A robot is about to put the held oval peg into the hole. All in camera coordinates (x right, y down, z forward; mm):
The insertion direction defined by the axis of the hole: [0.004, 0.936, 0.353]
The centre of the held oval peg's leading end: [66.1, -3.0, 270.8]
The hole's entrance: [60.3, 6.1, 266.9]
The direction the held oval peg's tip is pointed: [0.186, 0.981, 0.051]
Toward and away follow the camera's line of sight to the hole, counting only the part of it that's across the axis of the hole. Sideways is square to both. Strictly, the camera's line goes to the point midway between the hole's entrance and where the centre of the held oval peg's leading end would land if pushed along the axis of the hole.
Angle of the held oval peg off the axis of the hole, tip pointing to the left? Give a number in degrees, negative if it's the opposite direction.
-14

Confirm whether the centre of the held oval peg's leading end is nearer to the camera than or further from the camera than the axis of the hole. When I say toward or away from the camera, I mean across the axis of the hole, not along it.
Further

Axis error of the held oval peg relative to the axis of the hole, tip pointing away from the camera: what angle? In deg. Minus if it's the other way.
-15

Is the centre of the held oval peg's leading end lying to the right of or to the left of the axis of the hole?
Right
